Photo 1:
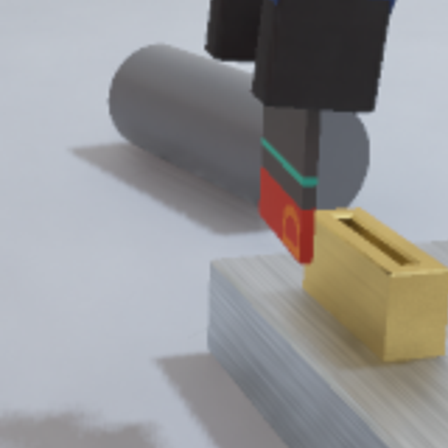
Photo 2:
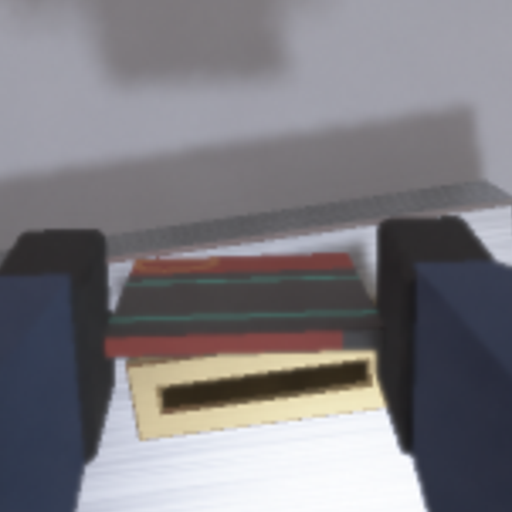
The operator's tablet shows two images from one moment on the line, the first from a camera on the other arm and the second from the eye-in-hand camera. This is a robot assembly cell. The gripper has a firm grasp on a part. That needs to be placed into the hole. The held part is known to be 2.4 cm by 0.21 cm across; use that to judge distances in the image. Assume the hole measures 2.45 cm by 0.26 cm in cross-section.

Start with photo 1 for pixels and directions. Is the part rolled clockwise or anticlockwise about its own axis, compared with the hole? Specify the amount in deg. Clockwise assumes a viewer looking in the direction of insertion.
clockwise, 7°
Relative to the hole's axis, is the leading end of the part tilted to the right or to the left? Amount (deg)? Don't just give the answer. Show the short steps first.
Leading end at (284, 238)
20 mm back along its center line: (290, 111)
If it were straight, that would be at (290, 111)
The difference has a component of 0.0 px to the right
At about 6.77 px/mm, that's 0.0 / 6.77 = 0.0 mm
Its tail end leans asin(0.0 / 20) = 0° that way
So: 0°
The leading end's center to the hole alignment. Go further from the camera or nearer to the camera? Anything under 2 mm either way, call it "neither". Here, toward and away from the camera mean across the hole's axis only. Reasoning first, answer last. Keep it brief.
Photo 1: leading end at (284, 238), hole at (374, 237)
Photo 2: leading end at (241, 264), hole at (263, 386)
Let g be the gap along the axis, d the offset away from photo 1's camera, and s the offset to the right in photo 1
s ≈ -13.9 mm
In photo 1 it looks -1.1 mm out along the axis: 0.95 g + 0.31 d + 0.01 s = -1.1
In photo 2 it looks -1.4 mm across the axis (right is positive): 0.94 d - 0.35 s = -1.4
Solving: g = 1.2 mm, d = -6.7 mm
So: further
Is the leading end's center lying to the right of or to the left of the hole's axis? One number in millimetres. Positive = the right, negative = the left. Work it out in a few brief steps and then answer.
Leading end at (284, 238), hole at (374, 237)
Gap along the axis ≈ 1.2 mm
Pushed straight in, it lands at (284, 246)
Its miss has a component of 90.3 px to the left
Scale that way ≈ 6.52 px/mm
Offset = 90.3 / 6.52 = 13.8 mm
So: -13.8
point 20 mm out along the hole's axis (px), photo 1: (383, 113)
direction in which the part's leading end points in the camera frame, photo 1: [-0.01, 0.95, 0.31]
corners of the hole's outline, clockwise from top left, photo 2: (160, 390), (365, 362), (368, 383), (163, 410)
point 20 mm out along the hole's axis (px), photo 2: (269, 450)
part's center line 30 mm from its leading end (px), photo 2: (243, 337)
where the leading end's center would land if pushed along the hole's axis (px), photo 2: (241, 262)
